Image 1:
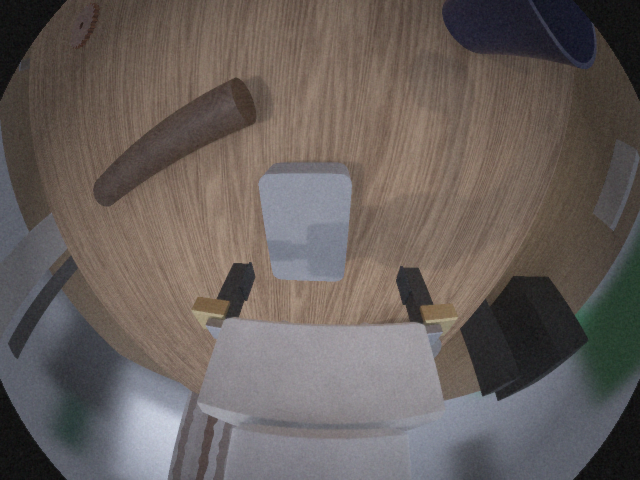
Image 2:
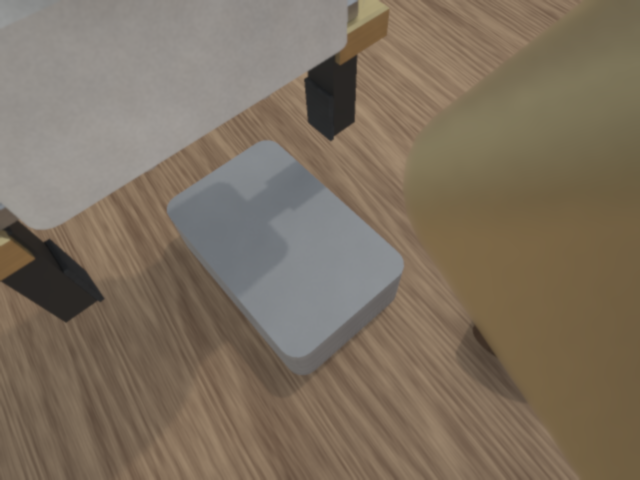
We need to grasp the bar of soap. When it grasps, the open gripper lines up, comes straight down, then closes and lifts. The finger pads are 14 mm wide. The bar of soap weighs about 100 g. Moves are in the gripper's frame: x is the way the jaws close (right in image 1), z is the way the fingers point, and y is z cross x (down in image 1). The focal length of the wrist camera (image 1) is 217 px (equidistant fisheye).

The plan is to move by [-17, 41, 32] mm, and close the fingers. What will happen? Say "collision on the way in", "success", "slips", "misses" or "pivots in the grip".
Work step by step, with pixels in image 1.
Open fingertips: [254, 277] and [360, 281]
Their height above the table: 15 mm
Way in: clear.
Between the pads: nothing. They close 4 mm to the side of it.
Answer: misses

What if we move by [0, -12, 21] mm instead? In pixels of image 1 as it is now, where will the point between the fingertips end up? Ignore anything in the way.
[326, 238]

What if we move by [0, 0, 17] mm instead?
[326, 255]

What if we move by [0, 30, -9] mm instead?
[324, 311]

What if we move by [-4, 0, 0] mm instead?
[318, 272]
